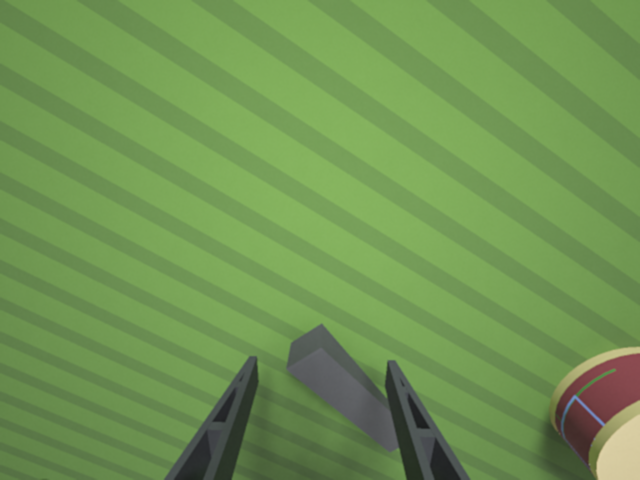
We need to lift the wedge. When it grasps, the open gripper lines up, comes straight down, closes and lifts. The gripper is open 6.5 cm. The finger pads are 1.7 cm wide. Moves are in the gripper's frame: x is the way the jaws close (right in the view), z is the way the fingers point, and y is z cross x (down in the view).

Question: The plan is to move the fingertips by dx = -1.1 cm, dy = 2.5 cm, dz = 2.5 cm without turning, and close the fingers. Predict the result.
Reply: A finger hits the wedge on the way in.

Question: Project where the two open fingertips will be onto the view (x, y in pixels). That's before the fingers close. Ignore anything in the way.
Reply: [252, 370] and [356, 373]

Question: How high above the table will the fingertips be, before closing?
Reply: 0.9 cm
